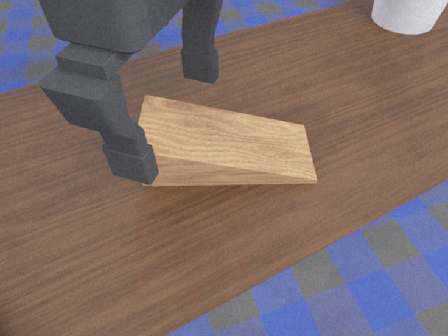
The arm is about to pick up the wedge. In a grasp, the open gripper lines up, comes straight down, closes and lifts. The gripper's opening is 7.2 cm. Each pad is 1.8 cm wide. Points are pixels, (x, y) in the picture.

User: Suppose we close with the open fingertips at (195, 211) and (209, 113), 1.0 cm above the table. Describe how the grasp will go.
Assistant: It's held firmly, and lifts cleanly.
